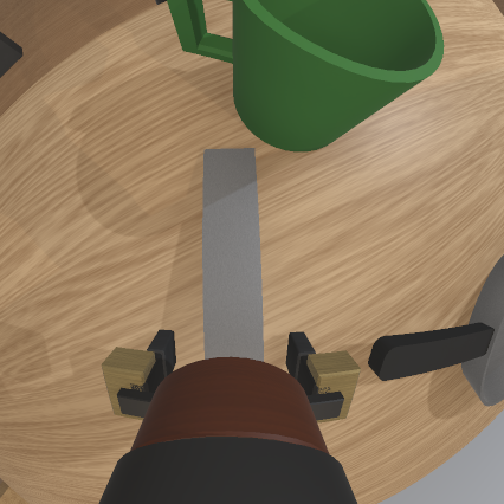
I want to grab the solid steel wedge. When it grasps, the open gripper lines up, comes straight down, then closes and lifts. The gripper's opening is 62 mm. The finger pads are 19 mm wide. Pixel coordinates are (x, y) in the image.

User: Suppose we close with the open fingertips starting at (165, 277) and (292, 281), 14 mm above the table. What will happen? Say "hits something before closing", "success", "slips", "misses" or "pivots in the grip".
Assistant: success
